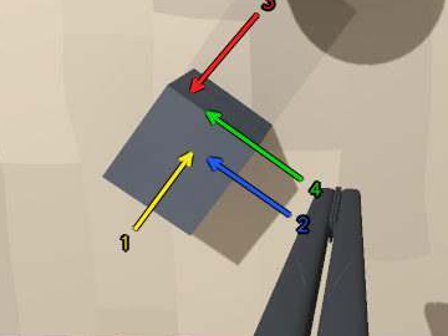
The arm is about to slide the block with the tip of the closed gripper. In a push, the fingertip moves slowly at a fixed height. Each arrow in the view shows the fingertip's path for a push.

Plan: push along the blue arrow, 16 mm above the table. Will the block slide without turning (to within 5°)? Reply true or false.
true
